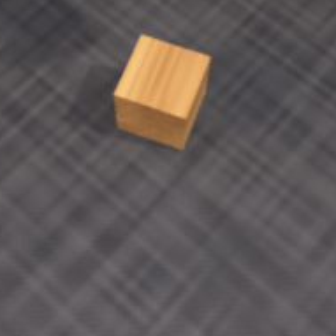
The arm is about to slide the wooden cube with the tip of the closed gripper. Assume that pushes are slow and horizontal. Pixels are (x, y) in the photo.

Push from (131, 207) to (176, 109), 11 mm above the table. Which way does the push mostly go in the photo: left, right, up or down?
up

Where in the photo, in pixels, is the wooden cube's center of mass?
(162, 93)

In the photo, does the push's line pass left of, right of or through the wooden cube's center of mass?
Right of it

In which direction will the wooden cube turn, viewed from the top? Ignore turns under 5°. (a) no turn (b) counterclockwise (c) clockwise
b
